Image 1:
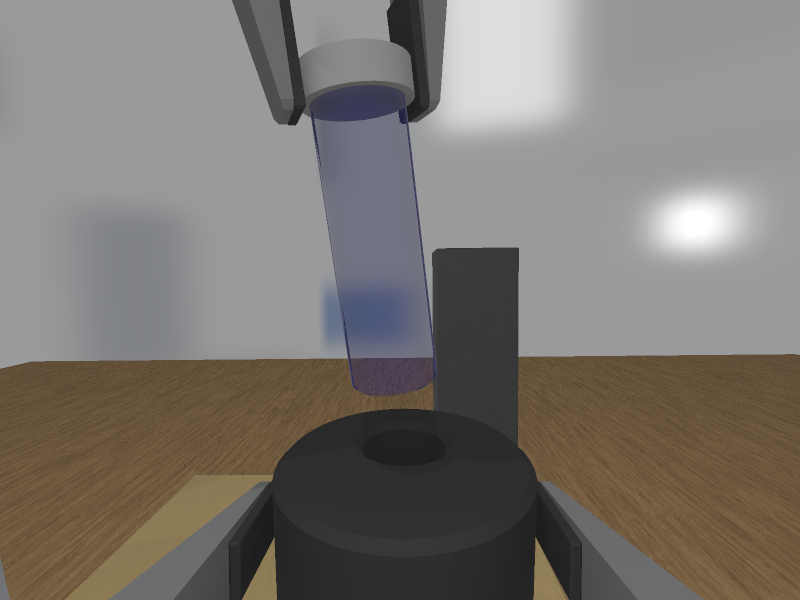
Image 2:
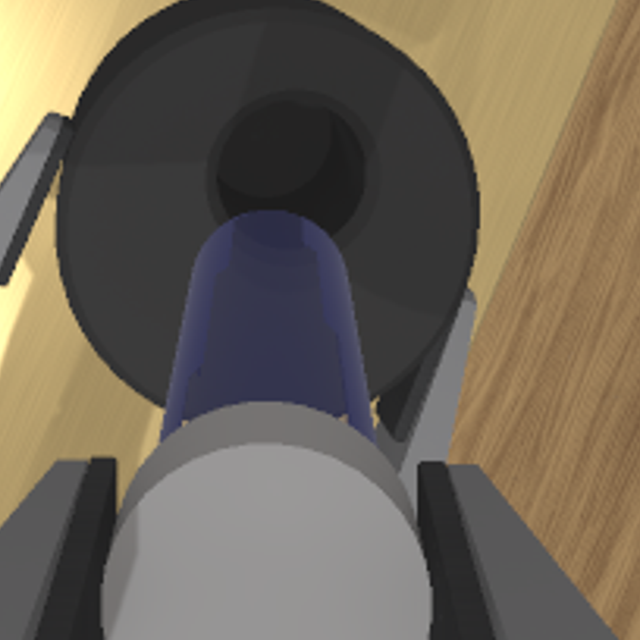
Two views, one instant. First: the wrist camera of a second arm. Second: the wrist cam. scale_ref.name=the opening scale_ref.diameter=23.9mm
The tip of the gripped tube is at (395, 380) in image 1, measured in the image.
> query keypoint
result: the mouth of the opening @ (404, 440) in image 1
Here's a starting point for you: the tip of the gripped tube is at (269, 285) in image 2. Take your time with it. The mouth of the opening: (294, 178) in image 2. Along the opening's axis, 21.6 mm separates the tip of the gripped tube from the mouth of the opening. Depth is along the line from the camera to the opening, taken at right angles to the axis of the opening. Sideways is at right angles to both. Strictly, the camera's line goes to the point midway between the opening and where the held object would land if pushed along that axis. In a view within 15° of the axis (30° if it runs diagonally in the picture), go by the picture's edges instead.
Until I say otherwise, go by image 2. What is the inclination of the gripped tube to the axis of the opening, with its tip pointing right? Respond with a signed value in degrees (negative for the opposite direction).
+6.9
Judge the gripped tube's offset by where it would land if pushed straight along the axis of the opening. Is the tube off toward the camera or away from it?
away
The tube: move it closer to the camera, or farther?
Closer
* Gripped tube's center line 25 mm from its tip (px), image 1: (382, 283)
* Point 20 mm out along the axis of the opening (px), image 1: (403, 373)
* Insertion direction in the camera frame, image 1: [0.00, 0.99, 0.11]
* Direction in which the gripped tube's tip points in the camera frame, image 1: [0.12, 0.98, 0.16]
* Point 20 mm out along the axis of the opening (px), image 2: (315, 214)
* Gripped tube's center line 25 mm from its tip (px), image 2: (268, 357)
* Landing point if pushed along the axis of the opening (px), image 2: (251, 238)
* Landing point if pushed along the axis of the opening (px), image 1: (395, 460)
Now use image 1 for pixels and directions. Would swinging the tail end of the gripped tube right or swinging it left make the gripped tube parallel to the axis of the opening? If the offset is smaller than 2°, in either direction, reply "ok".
Right
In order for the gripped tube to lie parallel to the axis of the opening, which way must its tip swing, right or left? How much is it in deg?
6.9° left
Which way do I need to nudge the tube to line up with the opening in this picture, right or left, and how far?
Right, 2.4 mm
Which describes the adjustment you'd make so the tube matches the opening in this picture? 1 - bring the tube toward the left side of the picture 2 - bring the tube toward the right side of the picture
2
